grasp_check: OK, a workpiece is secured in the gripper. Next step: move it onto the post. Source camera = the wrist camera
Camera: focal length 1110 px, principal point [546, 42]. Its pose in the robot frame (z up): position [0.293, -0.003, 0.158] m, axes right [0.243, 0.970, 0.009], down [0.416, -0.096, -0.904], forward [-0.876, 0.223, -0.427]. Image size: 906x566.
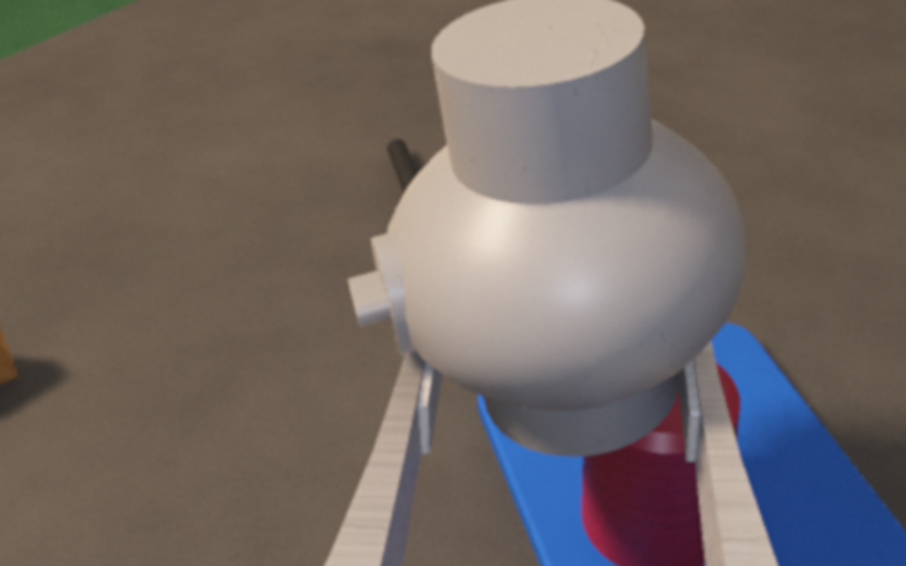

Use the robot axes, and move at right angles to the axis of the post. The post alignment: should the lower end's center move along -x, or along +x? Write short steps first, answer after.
Move right ≈ 12.4 mm, along [0.34, 0.94, 0.00]
Move to the far side ≈ 9.9 mm, along [-0.94, 0.34, 0.00]
x: 12.4 × 0.34 + 9.9 × -0.94 = -5.1 mm
Answer: -x

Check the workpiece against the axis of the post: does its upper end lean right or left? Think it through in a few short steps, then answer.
Lower end at [581, 383]
50 mm back along its center line: [543, 82]
If it were straight, that would be at [589, 81]
The difference has a component of 46.2 px left
At about 7.77 px/mm, that's 46.2 / 7.77 = 5.9 mm
Its upper end leans asin(5.9 / 50) = 7° that way, so its lower end points right
Answer: Left

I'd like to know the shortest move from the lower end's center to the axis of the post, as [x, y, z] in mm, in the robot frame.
[-5.2, 15.0, 0.0]

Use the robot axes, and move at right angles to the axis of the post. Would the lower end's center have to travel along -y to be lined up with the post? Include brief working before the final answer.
Move right ≈ 12.4 mm, along [0.34, 0.94, 0.00]
Move to the far side ≈ 9.9 mm, along [-0.94, 0.34, 0.00]
y: 12.4 × 0.94 + 9.9 × 0.34 = 15.0 mm
Answer: No

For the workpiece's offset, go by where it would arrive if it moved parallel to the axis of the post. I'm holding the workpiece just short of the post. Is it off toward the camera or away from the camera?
It's off toward the camera.

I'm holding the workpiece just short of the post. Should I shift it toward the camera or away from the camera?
I should shift it away from the camera.

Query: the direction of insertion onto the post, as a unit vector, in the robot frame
[0.00, 0.00, -1.00]

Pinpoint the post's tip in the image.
[662, 384]

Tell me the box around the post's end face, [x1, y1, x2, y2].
[597, 341, 728, 433]

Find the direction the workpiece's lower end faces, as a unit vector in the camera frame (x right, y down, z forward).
[0.11, 0.90, 0.42]

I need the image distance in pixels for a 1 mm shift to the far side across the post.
4.5

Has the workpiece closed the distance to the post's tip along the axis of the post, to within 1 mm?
No

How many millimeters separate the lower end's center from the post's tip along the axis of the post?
8.2 mm

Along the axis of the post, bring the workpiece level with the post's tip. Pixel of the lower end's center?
[579, 424]

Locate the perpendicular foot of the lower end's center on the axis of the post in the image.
[665, 344]
